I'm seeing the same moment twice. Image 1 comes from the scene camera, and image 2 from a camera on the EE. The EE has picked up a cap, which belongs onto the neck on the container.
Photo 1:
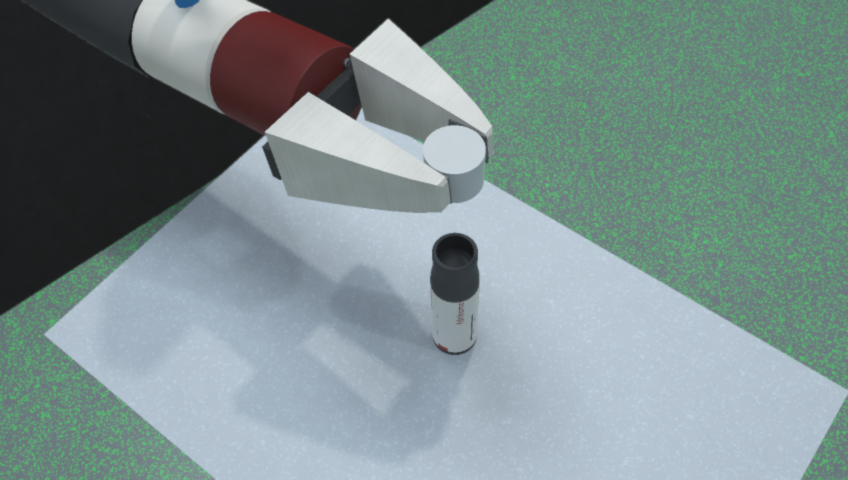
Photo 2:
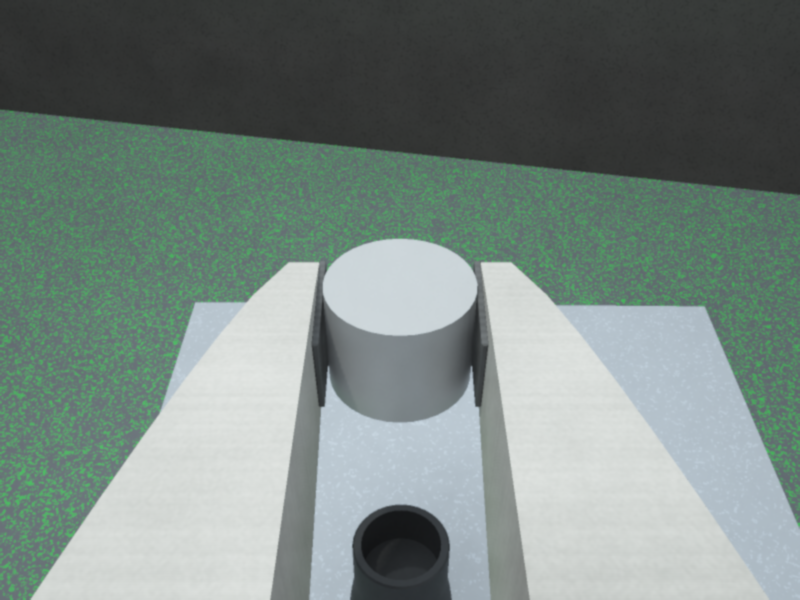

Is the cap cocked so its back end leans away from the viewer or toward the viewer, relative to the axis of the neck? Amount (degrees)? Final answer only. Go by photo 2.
0°
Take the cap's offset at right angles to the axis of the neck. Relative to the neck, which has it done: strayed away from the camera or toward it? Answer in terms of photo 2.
toward
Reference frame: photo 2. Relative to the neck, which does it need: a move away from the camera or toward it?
away
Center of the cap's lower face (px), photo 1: [454, 179]
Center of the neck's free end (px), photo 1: [455, 251]
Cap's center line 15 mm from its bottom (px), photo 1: [454, 159]
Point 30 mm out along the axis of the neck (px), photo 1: [455, 218]
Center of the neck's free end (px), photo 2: [401, 543]
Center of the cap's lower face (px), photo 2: [399, 370]
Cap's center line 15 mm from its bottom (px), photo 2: [400, 313]
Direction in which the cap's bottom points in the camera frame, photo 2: [0.00, 0.77, 0.64]
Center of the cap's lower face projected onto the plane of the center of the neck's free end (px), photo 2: [399, 546]
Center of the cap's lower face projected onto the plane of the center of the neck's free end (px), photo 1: [454, 250]
